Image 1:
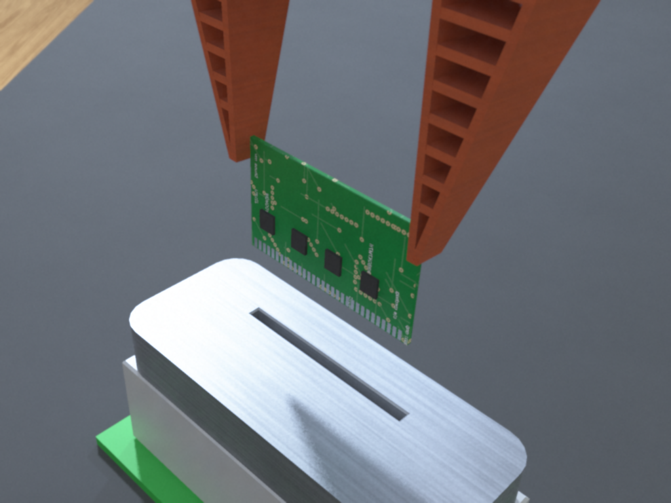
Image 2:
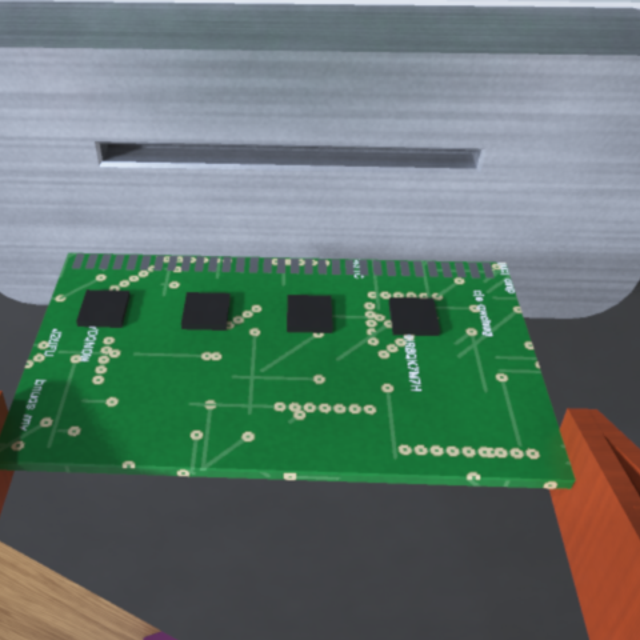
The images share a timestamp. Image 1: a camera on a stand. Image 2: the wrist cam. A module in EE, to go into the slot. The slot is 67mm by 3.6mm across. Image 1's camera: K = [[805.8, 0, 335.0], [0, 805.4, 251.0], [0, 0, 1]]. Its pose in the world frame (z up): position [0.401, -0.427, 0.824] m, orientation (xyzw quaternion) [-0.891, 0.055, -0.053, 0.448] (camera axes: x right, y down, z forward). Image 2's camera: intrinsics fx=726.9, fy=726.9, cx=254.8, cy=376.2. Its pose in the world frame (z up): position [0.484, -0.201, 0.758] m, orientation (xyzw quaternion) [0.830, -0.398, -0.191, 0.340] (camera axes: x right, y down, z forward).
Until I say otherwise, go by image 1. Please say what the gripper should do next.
It's lined up and straight, so guide it straight in.
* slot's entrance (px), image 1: (323, 360)
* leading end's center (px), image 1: (325, 290)
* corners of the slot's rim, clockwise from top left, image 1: (250, 313), (258, 308), (407, 413), (399, 419)
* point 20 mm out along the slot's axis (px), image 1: (326, 313)
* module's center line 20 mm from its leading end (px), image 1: (328, 236)
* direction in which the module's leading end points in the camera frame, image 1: [-0.05, 0.80, 0.59]
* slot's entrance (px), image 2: (288, 157)
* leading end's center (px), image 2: (284, 261)
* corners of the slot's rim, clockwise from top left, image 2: (98, 144), (481, 151), (477, 170), (101, 163)
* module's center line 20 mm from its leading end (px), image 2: (282, 354)
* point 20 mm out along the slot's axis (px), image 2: (286, 222)
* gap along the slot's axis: 29.2 mm
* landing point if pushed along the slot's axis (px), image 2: (287, 161)
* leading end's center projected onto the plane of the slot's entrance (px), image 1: (322, 361)
